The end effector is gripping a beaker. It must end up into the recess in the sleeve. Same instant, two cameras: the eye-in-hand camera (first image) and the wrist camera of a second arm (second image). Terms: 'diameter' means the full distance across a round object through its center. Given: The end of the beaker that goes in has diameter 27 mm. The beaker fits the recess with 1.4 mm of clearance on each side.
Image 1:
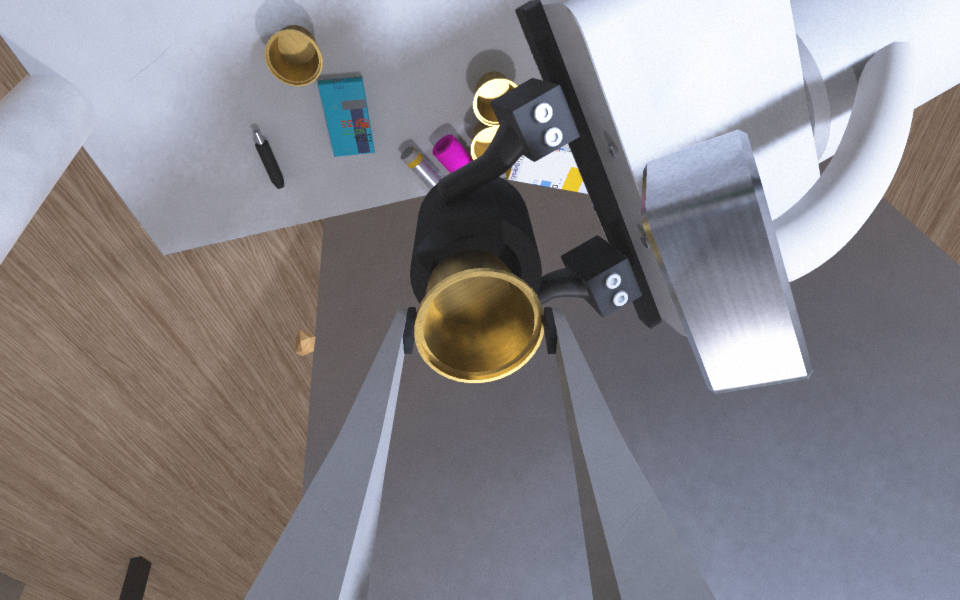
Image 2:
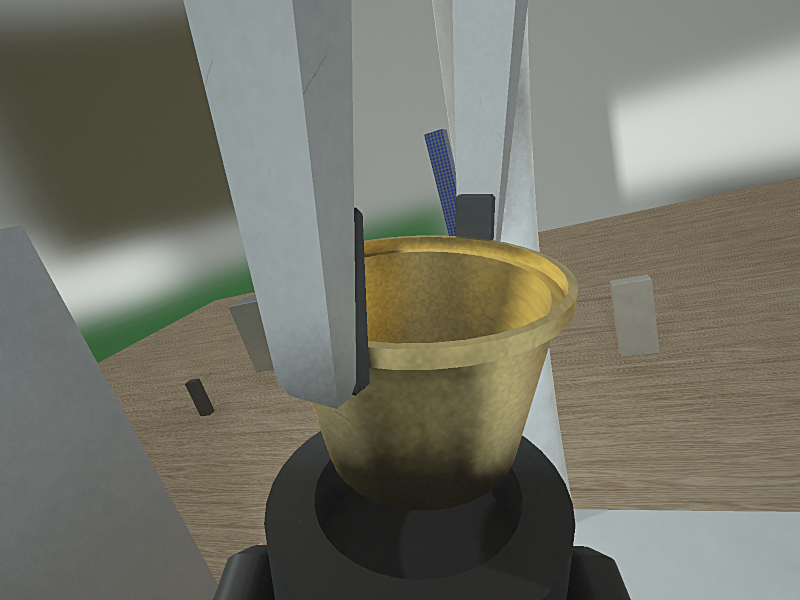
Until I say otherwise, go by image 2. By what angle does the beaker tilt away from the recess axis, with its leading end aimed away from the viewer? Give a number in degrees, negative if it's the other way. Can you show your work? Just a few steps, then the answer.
Leading end at [421, 430]
20 mm back along its center line: [418, 306]
If it were straight, that would be at [420, 300]
The difference has a component of 5.0 px toward the viewer
At about 2.37 px/mm, that's 5.0 / 2.37 = 2.1 mm
Its rear end leans asin(2.1 / 20) = 6° that way, so its leading end points away from the viewer
Answer: 6

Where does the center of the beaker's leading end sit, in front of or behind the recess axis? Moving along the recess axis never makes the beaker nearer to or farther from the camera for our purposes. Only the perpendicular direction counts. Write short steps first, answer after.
Image 2: leading end at [421, 430], recess at [417, 483]
Image 1: leading end at [470, 288], recess at [476, 276]
Let g be the gap along the axis, d the offset away from image 2's camera, and s the offset to the right in image 2
s ≈ 0.7 mm
In image 2 it looks 7.0 mm out along the axis: 0.75 g + 0.66 d = 7.0
In image 1 it looks -2.1 mm across the axis (right is positive): -0.92 d - 0.39 s = -2.1
Solving: g = 7.6 mm, d = 2.0 mm
Answer: behind

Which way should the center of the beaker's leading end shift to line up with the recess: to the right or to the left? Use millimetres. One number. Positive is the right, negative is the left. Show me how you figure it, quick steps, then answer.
Leading end at [421, 430], recess at [417, 483]
Gap along the axis ≈ 7.7 mm
Pushed straight in, it lands at [422, 474]
Its miss has a component of 4.9 px to the right
Scale that way ≈ 6.69 px/mm
Offset = 4.9 / 6.69 = 0.7 mm
Answer: -0.7

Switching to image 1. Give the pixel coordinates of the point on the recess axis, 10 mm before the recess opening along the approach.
[476, 292]

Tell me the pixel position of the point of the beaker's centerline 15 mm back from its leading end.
[476, 313]

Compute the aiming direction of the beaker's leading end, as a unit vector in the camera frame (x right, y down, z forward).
[-0.13, -0.49, 0.86]

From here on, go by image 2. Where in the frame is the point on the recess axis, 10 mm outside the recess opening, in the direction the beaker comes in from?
[416, 424]

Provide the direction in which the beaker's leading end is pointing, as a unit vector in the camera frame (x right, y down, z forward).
[0.04, 0.92, 0.39]

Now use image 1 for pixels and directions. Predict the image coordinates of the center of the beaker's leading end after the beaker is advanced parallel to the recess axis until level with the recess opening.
[469, 276]

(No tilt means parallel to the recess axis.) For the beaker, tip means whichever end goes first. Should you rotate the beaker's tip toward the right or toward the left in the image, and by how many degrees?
Toward the right, 6°

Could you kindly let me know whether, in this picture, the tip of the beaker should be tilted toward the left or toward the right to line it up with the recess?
The tip should be tilted toward the right.
